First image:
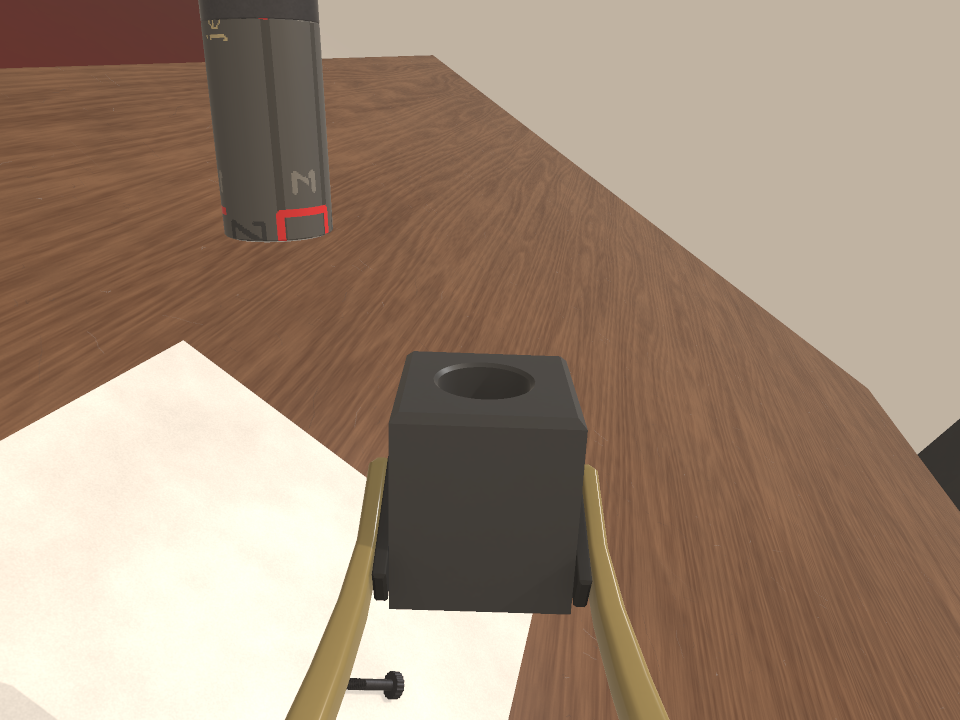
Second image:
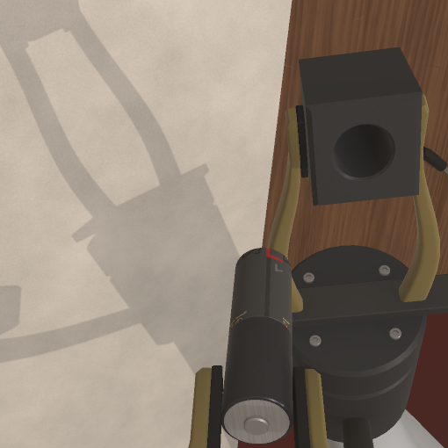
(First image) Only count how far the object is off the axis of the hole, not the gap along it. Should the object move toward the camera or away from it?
away

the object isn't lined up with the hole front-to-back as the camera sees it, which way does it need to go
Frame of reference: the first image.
back, away from the camera

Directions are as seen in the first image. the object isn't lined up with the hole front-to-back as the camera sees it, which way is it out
forward, toward the camera

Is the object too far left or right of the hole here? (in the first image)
left

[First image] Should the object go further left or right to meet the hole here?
right

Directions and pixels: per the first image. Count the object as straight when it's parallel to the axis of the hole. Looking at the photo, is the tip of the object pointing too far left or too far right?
It's pointing too far right.

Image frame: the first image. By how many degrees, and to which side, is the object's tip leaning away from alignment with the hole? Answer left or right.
2.2 degrees, right

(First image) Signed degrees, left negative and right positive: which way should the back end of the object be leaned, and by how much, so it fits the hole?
+2.2°
